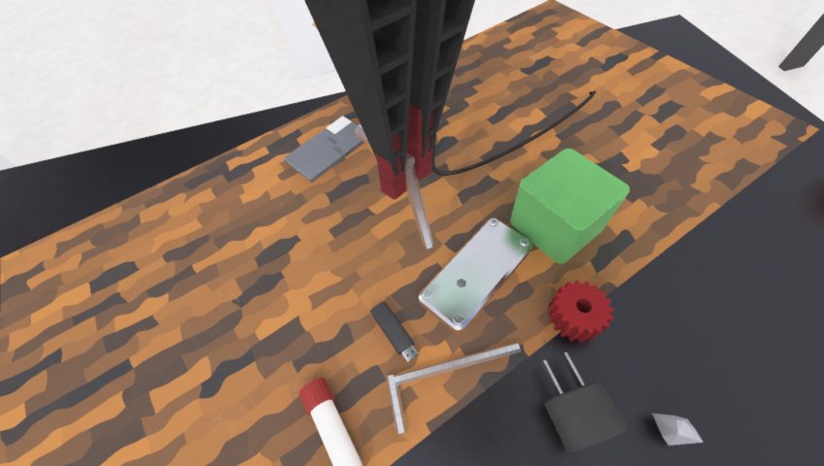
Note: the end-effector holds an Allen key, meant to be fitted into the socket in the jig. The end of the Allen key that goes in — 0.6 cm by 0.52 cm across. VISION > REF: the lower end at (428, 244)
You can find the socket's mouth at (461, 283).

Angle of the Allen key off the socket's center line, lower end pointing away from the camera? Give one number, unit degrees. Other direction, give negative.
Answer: +5

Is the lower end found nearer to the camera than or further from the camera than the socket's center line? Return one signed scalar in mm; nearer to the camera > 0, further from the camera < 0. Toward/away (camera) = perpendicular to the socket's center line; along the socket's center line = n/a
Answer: -10.5

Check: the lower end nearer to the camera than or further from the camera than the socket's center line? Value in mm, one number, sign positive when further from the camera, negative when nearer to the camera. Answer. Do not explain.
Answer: +10.5

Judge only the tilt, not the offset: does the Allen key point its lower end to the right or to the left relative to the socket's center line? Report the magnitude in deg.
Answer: 4° right

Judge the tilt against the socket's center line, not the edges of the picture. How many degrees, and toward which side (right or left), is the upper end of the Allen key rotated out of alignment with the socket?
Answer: 4° to the left

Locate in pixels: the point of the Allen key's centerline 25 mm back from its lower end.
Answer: (422, 224)

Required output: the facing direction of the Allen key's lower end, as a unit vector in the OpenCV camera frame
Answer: [0.15, 0.45, 0.88]

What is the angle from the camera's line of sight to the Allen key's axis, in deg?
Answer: 27

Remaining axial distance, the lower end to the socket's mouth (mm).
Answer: 31.4 mm

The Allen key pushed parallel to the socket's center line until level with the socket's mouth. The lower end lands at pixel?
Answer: (430, 268)

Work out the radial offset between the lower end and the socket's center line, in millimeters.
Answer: 22.4
